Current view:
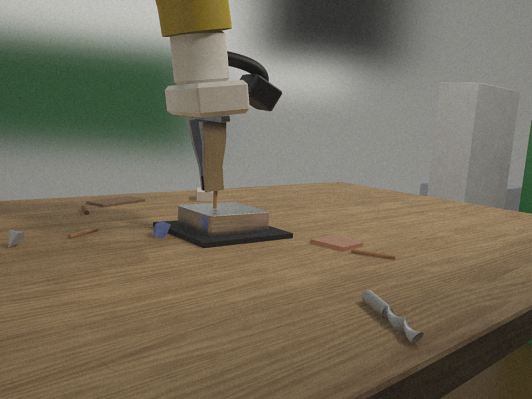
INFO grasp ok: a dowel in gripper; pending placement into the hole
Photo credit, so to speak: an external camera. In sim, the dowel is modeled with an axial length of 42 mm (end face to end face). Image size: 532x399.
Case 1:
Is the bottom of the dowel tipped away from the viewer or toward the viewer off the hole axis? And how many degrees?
Hard to tell from this view: probably between 39 deg toward and 18 deg away. A closer look or another angle would help.
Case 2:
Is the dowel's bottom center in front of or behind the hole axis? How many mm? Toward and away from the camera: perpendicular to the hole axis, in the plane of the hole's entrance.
Hard to tell from this view: probably between 14 mm in front and 10 mm behind. I'd look again from closer, or from another side.
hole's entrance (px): (215,210)
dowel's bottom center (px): (214,208)
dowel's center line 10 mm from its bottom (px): (215,198)
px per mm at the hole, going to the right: 1.0
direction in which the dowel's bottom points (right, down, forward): [-0.03, 1.00, -0.04]
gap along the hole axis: 2 mm
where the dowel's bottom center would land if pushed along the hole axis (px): (214,210)
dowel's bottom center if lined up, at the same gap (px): (215,209)
